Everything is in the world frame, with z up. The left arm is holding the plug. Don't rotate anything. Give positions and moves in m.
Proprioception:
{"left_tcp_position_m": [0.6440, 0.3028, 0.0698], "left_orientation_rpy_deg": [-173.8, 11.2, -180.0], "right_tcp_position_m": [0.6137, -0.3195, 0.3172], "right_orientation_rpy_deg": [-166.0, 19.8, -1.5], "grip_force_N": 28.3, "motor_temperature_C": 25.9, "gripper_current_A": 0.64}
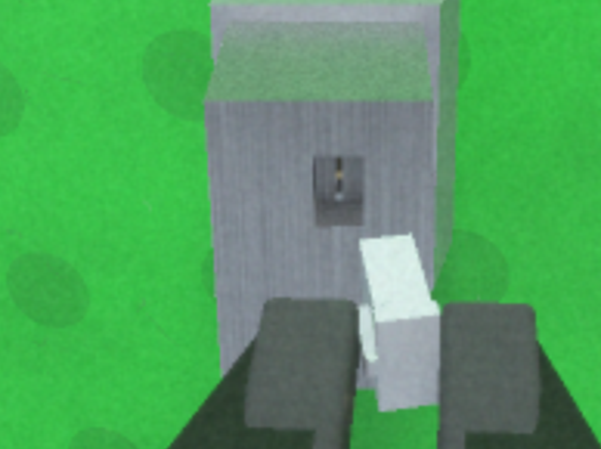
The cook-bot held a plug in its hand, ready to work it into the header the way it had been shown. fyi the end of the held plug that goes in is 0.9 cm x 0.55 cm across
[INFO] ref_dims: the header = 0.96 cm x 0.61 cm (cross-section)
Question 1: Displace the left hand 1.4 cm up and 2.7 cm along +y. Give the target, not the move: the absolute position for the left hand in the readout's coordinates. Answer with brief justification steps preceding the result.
Now at [0.6440, 0.3028, 0.0698]
Move by [0.0000, 0.0270, 0.0140]
x: 0.6440 + 0.0000 = 0.6440
y: 0.3028 + 0.0270 = 0.3298
z: 0.0698 + 0.0140 = 0.0838
Answer: [0.6440, 0.3298, 0.0838]
